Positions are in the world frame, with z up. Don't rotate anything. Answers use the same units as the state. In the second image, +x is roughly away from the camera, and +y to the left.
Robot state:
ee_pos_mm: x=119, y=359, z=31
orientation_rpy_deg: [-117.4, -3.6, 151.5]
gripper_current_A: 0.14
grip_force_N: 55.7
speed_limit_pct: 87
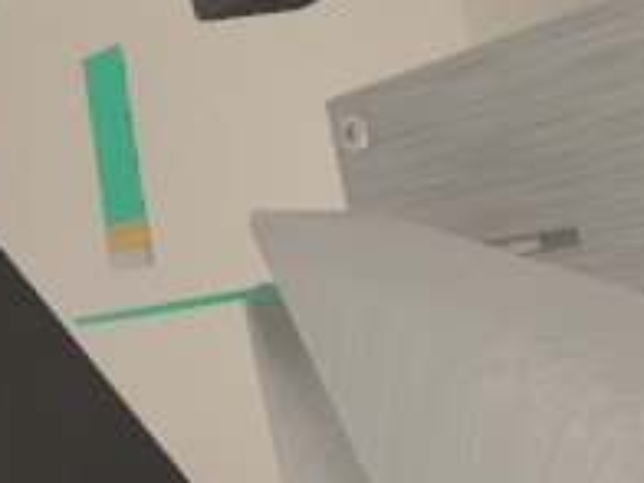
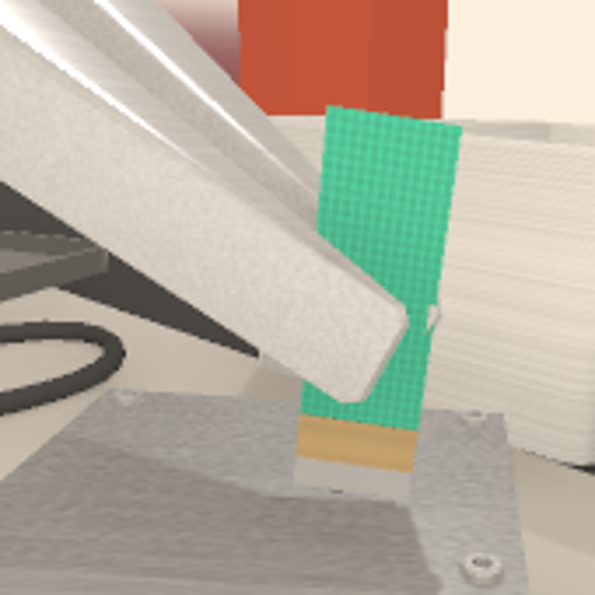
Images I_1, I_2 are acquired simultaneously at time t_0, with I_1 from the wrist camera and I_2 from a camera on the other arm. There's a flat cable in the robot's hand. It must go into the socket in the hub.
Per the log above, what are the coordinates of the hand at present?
x=119, y=359, z=31

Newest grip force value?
55.7 N
